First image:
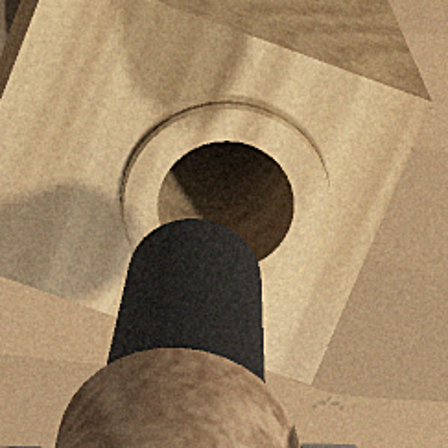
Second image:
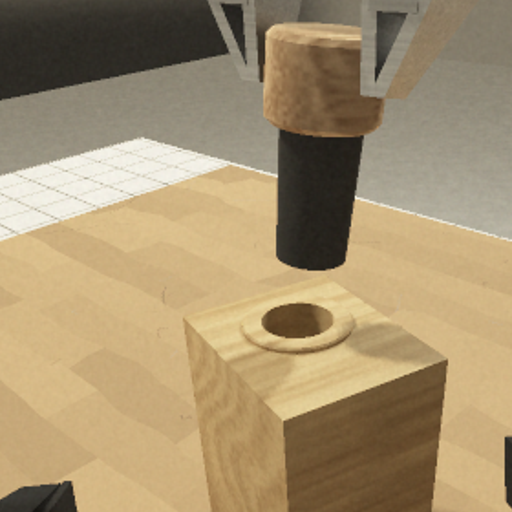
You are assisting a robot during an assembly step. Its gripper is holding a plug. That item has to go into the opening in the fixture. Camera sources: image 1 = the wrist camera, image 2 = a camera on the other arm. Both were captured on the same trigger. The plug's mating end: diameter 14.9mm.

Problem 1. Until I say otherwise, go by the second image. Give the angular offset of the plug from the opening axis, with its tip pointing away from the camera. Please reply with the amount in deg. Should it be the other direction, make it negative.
-0.7

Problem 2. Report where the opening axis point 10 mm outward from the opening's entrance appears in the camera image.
[295, 276]

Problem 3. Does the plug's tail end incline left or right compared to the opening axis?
right

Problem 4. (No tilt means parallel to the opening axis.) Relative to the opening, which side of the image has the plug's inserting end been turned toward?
Left

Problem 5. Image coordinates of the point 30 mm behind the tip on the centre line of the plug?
[324, 91]

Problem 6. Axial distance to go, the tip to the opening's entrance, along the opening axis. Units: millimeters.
15 mm

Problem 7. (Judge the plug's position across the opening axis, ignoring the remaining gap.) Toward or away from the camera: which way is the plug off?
Toward the camera

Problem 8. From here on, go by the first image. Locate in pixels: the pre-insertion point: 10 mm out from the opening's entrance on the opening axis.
[229, 250]

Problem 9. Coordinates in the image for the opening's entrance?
[225, 206]

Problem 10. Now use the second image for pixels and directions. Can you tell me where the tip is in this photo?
[310, 256]

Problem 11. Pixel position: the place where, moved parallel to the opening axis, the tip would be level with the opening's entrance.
[312, 324]

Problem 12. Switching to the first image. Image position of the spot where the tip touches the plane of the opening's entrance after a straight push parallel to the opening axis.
[192, 208]

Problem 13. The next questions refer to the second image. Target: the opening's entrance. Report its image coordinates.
[297, 320]

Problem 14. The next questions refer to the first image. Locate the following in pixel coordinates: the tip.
[194, 279]

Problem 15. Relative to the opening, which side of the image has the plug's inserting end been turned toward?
Right

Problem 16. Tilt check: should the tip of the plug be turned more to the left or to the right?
left
